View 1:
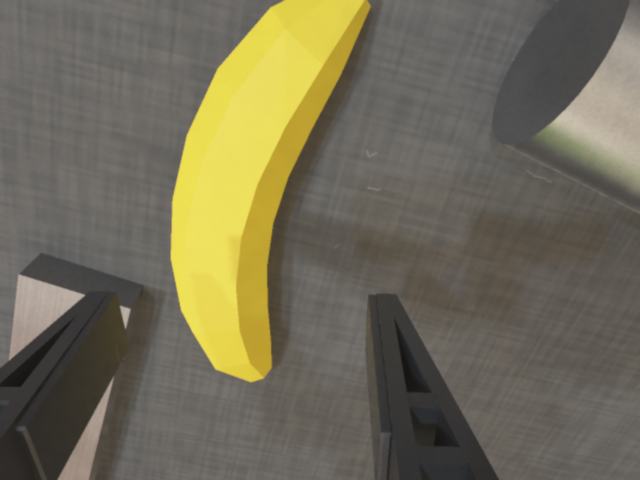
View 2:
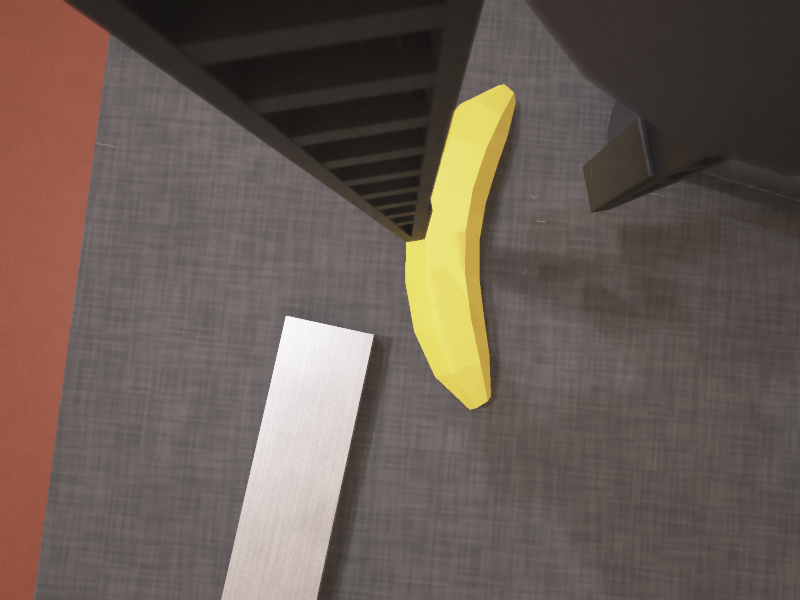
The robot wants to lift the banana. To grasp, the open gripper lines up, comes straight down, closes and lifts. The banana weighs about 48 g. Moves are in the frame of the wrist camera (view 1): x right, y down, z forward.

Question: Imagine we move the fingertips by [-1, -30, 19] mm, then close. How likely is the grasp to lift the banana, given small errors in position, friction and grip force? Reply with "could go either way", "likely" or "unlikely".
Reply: unlikely

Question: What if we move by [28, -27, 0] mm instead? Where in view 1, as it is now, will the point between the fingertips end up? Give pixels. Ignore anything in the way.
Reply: [386, 183]

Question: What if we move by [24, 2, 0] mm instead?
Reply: [366, 329]

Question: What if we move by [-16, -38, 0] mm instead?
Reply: [165, 131]

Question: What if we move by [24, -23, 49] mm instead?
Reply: [351, 214]

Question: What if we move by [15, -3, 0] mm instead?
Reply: [320, 307]

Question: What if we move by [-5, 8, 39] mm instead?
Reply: [247, 328]
